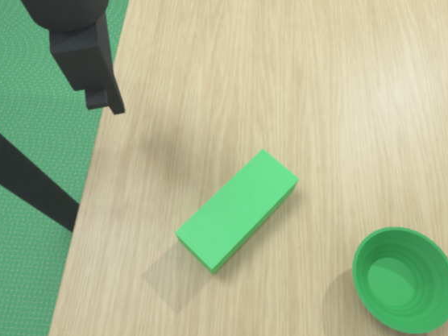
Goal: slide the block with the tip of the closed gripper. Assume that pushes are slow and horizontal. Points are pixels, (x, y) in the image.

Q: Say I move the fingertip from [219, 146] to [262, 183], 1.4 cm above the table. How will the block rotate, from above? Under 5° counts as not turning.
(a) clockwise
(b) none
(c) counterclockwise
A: a
